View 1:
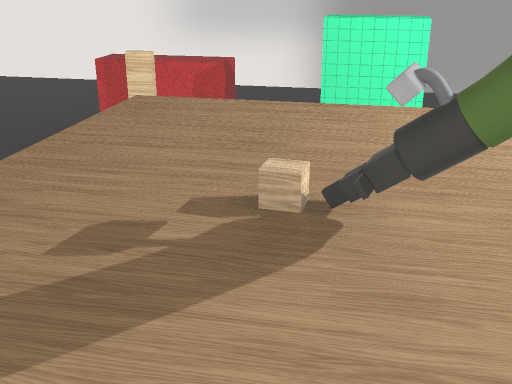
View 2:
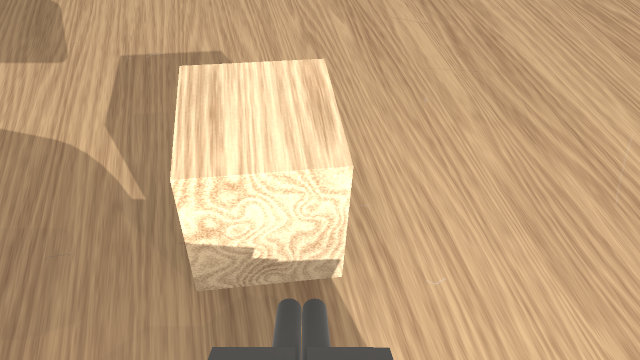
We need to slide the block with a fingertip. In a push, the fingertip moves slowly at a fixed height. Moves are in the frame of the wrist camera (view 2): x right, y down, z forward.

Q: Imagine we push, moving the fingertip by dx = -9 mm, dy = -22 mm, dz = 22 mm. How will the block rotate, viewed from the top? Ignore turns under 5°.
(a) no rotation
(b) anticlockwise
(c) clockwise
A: a
